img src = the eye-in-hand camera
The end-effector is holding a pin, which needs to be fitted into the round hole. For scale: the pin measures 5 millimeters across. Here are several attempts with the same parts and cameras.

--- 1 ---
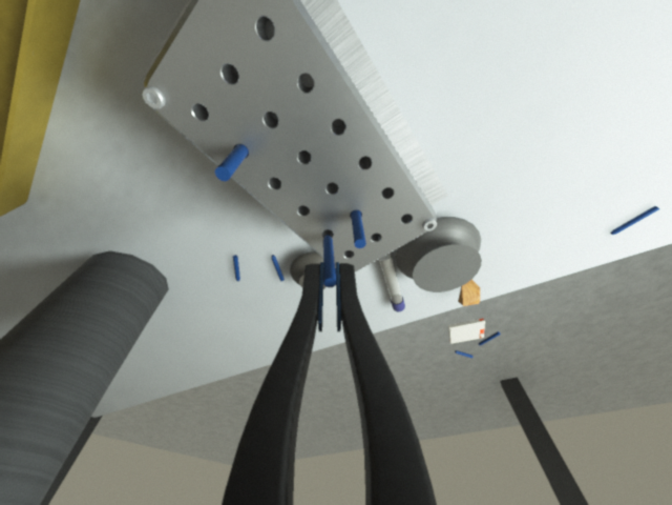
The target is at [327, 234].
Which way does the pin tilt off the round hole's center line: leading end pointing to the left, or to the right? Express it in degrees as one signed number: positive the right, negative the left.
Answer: -2
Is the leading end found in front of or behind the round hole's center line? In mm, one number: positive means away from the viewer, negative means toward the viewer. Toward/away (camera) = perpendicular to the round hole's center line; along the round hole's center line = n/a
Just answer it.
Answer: 1.9
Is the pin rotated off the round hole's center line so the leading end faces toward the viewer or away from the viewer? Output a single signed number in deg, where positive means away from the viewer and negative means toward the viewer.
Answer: 7
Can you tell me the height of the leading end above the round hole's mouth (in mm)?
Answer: 0.3

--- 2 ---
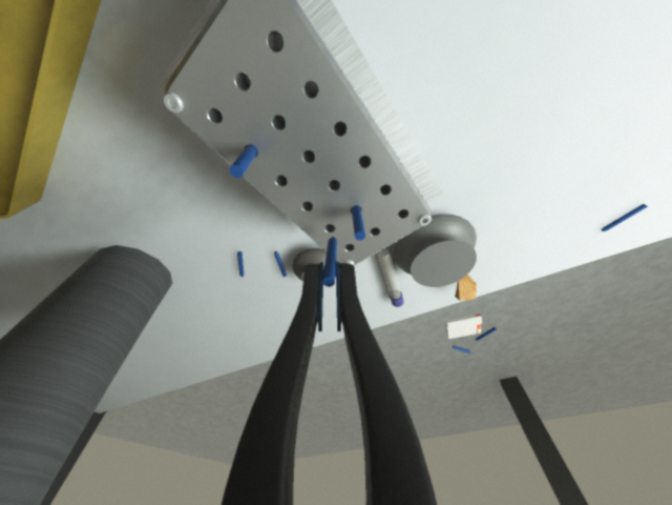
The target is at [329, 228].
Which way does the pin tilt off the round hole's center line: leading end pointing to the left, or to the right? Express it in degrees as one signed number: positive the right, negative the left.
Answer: 3
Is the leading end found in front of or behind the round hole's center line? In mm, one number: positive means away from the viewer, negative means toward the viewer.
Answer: -0.2
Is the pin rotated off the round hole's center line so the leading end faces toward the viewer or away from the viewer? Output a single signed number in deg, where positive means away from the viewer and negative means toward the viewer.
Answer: 9
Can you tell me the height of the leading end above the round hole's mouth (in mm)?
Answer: 9.9

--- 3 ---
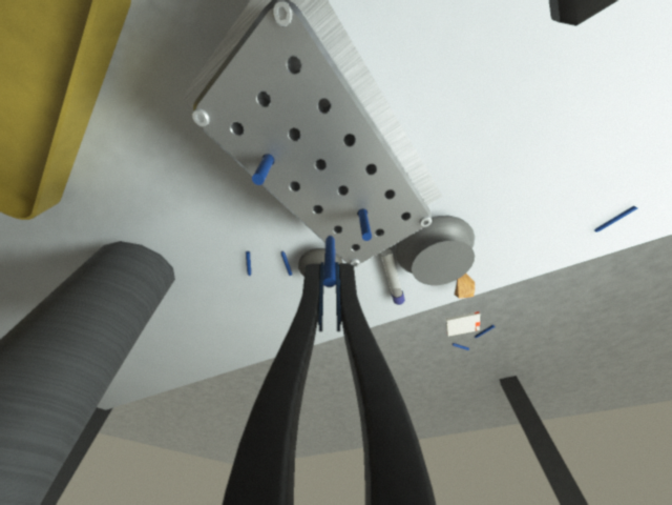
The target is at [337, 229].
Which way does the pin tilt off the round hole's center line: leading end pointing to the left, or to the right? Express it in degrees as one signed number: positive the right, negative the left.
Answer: 0
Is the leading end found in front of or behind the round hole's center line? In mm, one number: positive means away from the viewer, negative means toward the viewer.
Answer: -8.1
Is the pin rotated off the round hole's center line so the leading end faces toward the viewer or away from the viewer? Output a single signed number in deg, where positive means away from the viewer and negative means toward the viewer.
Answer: 7
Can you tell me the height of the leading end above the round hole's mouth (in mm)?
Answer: 18.5

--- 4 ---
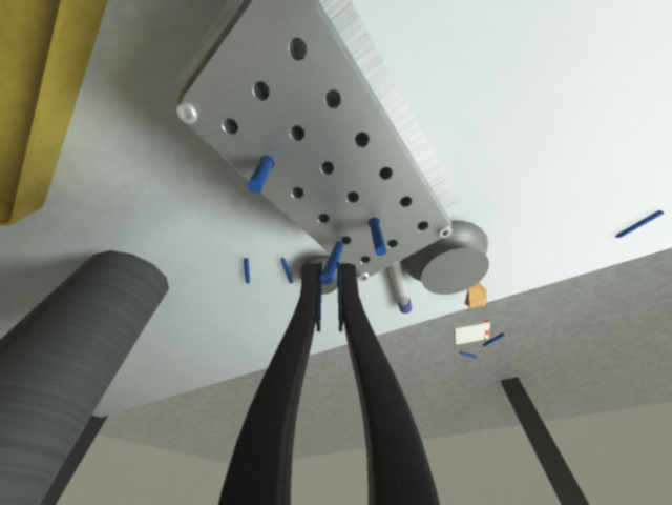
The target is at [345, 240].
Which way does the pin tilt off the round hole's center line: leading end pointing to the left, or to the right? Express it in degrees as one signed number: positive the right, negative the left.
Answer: 10
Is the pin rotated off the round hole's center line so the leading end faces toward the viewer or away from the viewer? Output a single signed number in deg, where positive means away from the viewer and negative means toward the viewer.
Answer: 16
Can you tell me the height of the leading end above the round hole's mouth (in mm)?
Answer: 2.0

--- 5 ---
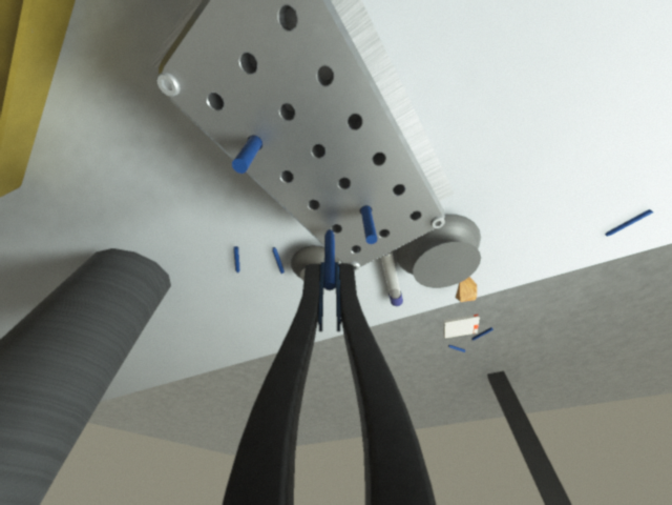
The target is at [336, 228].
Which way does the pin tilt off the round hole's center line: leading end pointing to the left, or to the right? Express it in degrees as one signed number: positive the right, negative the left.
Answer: 0
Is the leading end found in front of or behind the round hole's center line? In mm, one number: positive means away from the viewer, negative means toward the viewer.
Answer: 0.0
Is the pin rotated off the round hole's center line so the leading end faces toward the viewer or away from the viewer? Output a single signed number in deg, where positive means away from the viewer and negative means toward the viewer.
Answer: 0
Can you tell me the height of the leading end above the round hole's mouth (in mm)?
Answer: 2.4

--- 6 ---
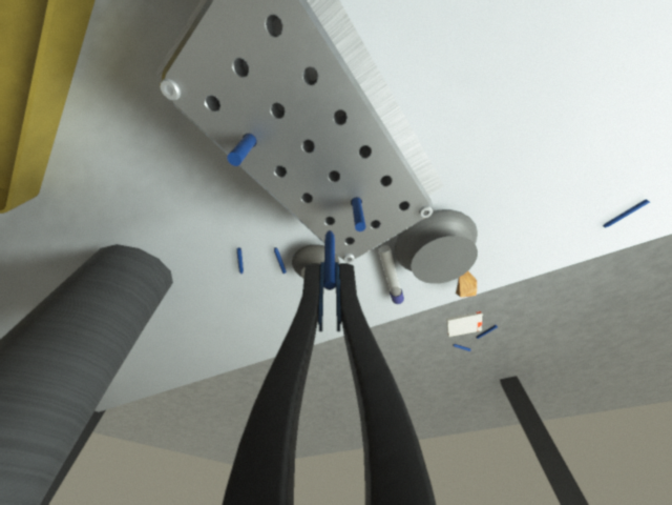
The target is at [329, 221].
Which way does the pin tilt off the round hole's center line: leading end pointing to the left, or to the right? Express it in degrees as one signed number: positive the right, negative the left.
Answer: 0
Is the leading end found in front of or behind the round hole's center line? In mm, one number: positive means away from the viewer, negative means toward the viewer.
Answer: 0.0
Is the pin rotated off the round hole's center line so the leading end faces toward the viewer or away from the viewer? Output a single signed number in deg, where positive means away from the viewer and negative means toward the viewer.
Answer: 0
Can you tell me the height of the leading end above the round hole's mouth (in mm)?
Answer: 11.0
